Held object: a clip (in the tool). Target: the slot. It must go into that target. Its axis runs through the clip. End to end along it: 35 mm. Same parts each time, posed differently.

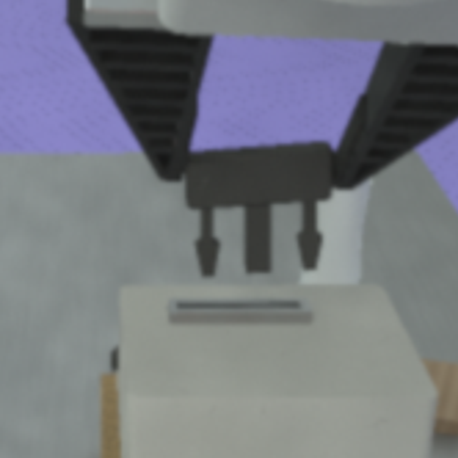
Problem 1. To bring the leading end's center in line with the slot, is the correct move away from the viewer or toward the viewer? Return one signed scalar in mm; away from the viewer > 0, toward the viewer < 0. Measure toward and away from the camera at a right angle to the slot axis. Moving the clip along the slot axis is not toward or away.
+1.7

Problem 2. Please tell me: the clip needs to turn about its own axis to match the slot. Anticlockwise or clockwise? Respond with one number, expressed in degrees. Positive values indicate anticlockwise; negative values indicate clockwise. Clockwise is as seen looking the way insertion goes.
+0.5

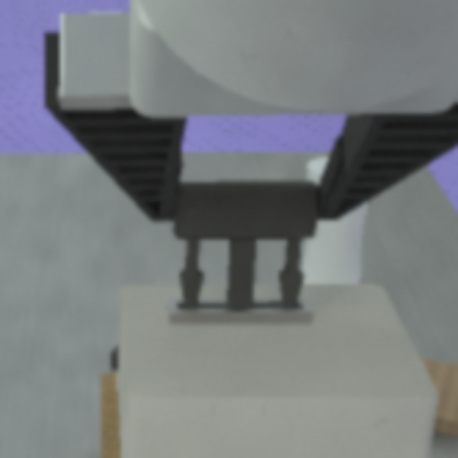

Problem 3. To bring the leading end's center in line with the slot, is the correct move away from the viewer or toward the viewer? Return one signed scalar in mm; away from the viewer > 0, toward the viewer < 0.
0.0

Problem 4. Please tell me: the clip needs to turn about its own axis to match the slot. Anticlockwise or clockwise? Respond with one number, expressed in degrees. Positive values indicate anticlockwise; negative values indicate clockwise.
0.0

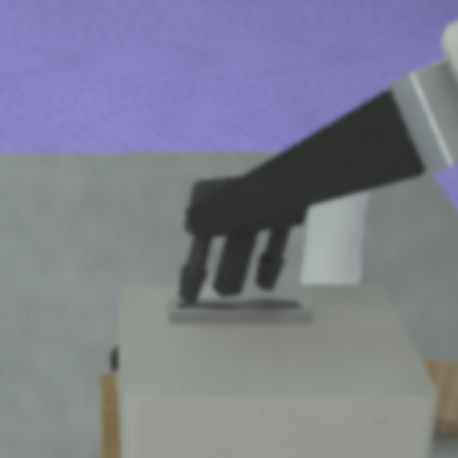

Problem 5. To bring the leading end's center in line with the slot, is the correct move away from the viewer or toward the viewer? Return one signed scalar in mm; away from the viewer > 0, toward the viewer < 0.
-1.9

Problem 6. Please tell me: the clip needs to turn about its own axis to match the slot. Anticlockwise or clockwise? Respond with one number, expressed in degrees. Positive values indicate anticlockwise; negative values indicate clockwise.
-32.5

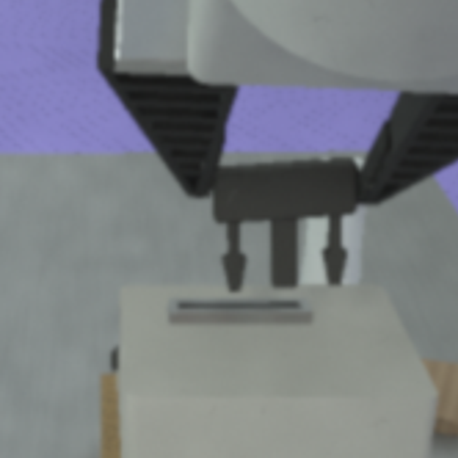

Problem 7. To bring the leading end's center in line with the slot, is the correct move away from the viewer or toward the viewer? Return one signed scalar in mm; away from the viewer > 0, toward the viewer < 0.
-4.9

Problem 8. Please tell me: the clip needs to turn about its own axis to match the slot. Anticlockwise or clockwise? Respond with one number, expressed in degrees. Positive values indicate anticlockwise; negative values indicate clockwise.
+0.8

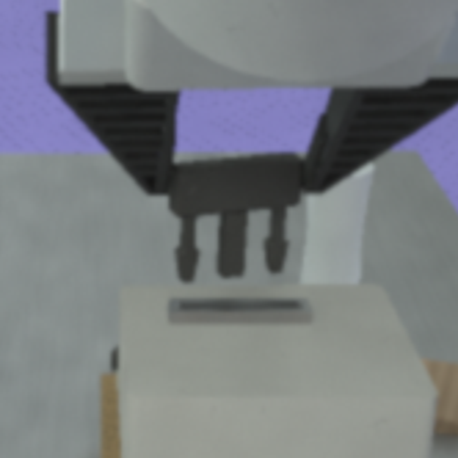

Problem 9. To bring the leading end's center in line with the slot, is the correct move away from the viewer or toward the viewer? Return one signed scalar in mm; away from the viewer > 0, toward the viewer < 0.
-22.3

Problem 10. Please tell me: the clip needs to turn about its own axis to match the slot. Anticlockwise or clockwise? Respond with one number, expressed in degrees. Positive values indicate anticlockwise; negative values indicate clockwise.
-15.5

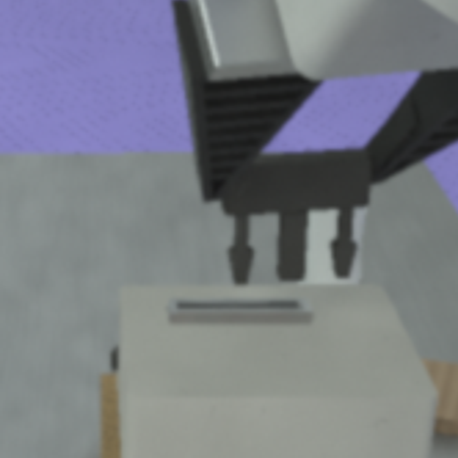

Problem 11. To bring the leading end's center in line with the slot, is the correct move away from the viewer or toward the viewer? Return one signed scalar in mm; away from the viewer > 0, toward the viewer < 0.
+4.7

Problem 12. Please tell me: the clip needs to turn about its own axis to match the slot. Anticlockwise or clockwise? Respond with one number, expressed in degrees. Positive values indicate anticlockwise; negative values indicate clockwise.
-3.8

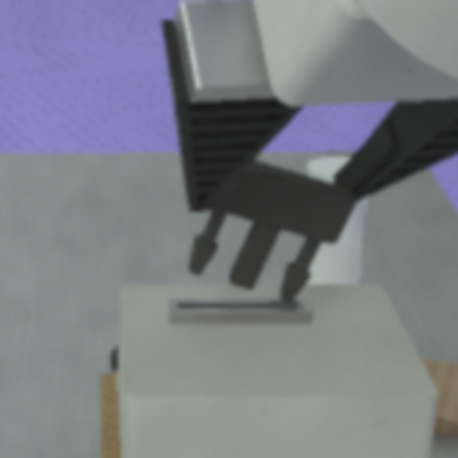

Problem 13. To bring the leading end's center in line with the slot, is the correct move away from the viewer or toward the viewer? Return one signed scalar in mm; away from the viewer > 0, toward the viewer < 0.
-3.0

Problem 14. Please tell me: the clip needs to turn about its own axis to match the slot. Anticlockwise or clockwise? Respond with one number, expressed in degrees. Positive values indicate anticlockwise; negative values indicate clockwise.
-0.4

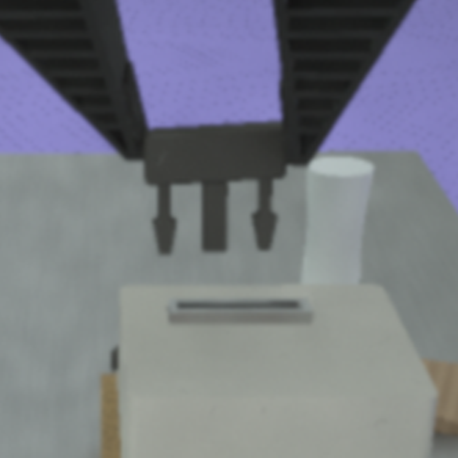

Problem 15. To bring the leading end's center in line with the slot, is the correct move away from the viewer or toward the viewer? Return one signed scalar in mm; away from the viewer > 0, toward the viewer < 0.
-3.6

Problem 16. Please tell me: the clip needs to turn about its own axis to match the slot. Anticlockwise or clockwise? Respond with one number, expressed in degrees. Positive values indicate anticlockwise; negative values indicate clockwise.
-1.3
